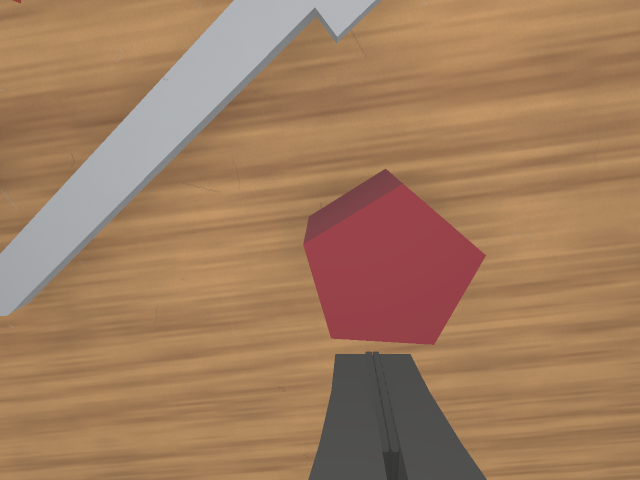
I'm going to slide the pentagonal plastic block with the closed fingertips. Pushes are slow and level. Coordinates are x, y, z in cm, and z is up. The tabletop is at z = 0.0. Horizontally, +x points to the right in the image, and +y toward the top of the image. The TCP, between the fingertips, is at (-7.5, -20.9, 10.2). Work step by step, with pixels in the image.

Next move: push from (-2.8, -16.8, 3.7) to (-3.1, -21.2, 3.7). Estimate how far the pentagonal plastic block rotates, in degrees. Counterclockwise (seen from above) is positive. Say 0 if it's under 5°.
Center of mass: (383, 257)
Path: (483, 172) to (461, 280)
Looking along the push, its line passes 3.0 cm left of the center of mass.
Pushing on the left turns it clockwise.
Answer: -34
